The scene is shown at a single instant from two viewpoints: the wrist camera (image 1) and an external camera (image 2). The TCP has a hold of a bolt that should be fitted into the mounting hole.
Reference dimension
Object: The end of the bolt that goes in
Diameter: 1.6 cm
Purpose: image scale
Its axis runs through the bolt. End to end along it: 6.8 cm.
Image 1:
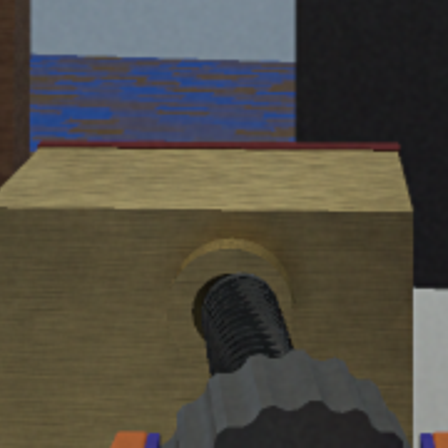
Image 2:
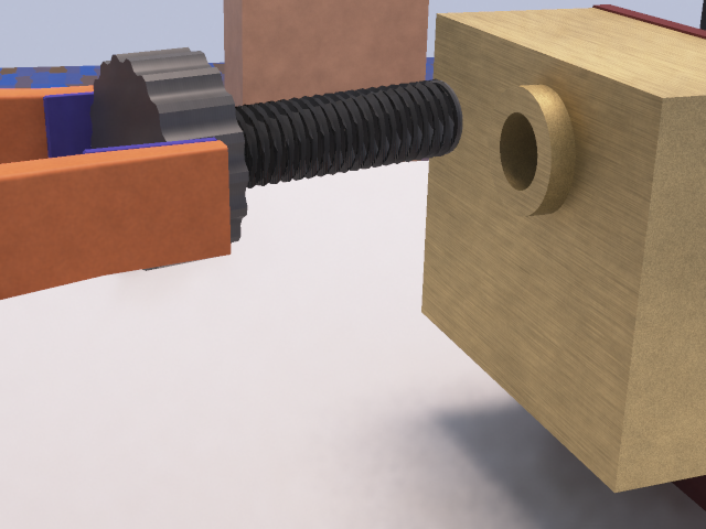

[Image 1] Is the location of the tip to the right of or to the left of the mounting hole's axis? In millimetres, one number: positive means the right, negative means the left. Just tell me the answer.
+1.9

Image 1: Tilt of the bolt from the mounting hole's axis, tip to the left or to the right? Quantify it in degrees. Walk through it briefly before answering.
Tip at [239, 309]
30 mm back along its center line: [259, 389]
If it were straight, that would be at [225, 388]
The difference has a component of 34.2 px to the right
At about 5.78 px/mm, that's 34.2 / 5.78 = 5.9 mm
Its back end leans asin(5.9 / 30) = 11° that way, so its tip points to the left
Answer: Left, 11°

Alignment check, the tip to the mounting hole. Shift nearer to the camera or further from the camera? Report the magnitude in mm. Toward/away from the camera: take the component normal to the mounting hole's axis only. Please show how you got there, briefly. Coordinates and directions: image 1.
Image 1: tip at [239, 309], mounting hole at [229, 312]
Image 2: tip at [441, 117], mounting hole at [518, 151]
Let g be the gap along the axis, d the offset away from image 1's camera, and s the offset to the right in image 1
s ≈ 1.9 mm
In image 1 it looks -0.8 mm out along the axis: 0.42 g + 0.91 d - 0.01 s = -0.8
In image 2 it looks 15.0 mm out along the axis: 0.88 g + 0.22 d - 0.42 s = 15.0
Solving: g = 20.5 mm, d = -10.3 mm
Answer: Further, 10.3 mm
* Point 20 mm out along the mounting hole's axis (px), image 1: [220, 357]
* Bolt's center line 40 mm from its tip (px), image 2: [269, 143]
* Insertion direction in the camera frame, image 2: [0.94, -0.11, 0.34]
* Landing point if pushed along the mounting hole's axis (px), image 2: [530, 111]
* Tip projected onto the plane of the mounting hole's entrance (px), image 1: [246, 267]

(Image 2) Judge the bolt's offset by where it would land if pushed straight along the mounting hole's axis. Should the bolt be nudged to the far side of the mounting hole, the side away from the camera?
Yes

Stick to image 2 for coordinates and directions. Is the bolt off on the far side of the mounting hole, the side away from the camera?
No
